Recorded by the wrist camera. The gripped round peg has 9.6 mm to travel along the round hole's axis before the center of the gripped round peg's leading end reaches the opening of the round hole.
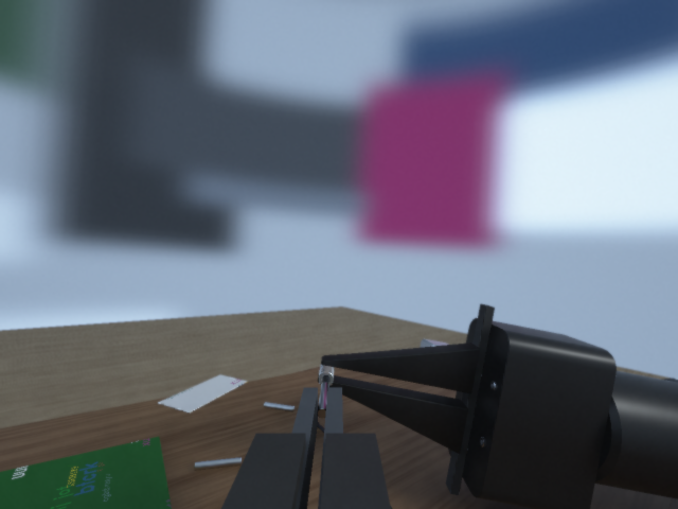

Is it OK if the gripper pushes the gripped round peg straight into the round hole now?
Yes. It's lined up and straight, so guide it straight in.
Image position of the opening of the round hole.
(325, 379)
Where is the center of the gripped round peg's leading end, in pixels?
(325, 386)
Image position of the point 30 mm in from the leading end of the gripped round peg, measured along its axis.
(322, 412)
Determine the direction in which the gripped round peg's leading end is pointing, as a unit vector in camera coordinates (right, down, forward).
[0.00, 0.00, 1.00]
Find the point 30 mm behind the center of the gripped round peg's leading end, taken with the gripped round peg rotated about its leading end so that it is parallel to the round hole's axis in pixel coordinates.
(322, 412)
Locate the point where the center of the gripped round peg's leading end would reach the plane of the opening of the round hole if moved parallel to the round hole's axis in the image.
(325, 379)
